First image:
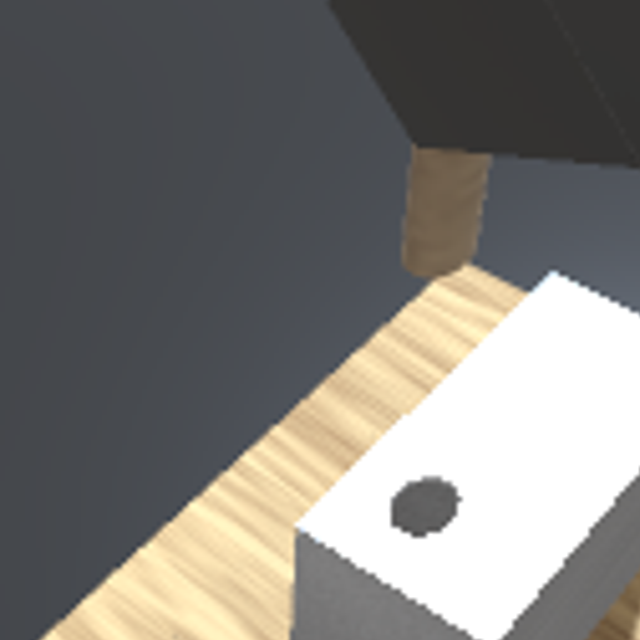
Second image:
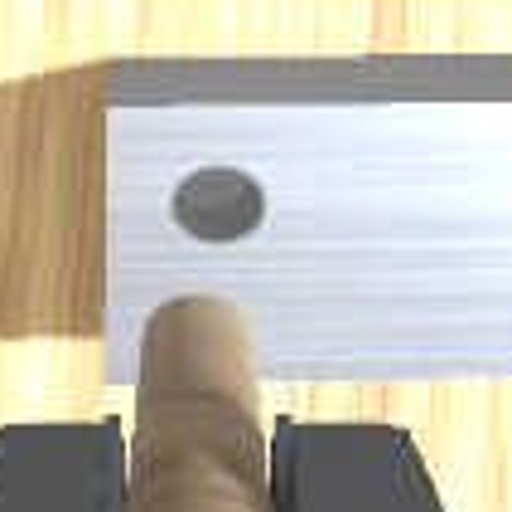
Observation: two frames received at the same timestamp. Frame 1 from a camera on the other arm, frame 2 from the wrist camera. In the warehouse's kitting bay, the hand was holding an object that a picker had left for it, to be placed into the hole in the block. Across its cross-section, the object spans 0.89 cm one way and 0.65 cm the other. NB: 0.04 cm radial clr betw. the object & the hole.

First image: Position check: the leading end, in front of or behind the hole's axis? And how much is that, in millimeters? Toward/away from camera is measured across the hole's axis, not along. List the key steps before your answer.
The first image: leading end at [439, 248], hole at [424, 506]
The second image: leading end at [198, 338], hole at [218, 205]
Let g be the gap along the axis, d the offset away from the first image's camera, and s the offset to the right in the first image
s ≈ -2.3 mm
In the first image it looks 24.5 mm out along the axis: 0.66 g + 0.75 d + 0.01 s = 24.5
In the second image it looks -4.4 mm across the axis (right is positive): 0.98 d + 0.2 s = -4.4
Solving: g = 41.7 mm, d = -4.0 mm
Answer: 4.0 mm in front
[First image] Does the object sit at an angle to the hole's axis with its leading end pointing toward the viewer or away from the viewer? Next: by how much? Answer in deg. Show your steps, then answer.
If it were straight, the object would be seen about 51° from end-on
It's seen about 47° from end-on
Its tail end leans 51 - 47 = 4° toward the viewer, so its leading end points away from the viewer
Answer: 4° away
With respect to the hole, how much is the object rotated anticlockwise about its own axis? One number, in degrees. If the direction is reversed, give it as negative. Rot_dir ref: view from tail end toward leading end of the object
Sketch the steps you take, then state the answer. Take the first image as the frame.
Across its leading end, its midline runs from [412, 234] to [466, 263]
Matched to the hole, that would run from [412, 234] to [466, 263]
So it's rolled about 0°
Answer: 0
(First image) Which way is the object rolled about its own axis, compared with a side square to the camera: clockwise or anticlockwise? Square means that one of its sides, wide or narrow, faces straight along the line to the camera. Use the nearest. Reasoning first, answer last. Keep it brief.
Across its leading end, its midline runs from [412, 234] to [466, 263]
Square to the camera, that would run from [406, 244] to [472, 252]
So it's rolled about 29° clockwise
Answer: clockwise
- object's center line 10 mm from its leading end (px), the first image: [449, 167]
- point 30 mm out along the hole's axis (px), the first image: [453, 317]
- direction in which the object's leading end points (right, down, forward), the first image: [-0.05, 0.61, 0.79]
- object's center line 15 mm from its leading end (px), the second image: [198, 419]
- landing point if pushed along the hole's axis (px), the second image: [175, 204]
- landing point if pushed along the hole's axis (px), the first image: [401, 528]
